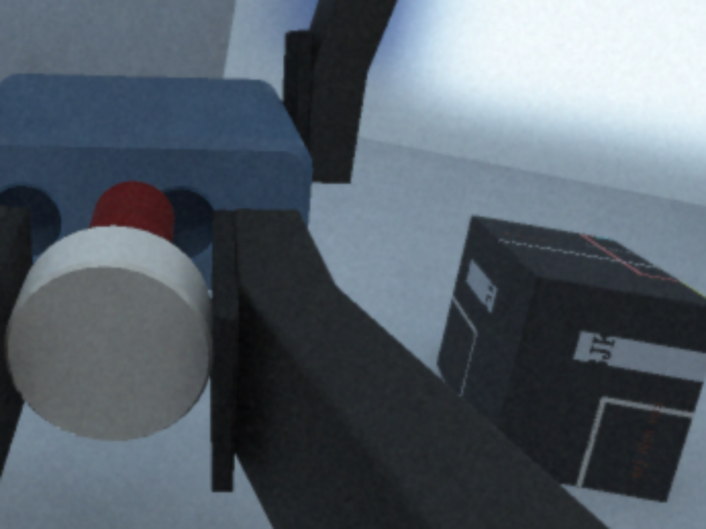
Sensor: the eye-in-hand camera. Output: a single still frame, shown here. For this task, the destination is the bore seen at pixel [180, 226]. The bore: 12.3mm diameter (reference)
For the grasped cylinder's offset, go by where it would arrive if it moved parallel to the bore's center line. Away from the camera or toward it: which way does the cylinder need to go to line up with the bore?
away
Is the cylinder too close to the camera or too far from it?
Too close
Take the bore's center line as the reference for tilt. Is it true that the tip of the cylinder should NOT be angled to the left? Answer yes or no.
no
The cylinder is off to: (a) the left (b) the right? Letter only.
a
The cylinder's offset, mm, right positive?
-7.2 mm
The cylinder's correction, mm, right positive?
7.2 mm
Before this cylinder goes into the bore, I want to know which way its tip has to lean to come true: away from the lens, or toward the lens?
Away from the lens
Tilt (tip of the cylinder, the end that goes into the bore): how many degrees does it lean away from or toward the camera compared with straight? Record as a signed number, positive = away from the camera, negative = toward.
-3°
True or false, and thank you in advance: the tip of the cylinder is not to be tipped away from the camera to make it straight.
False
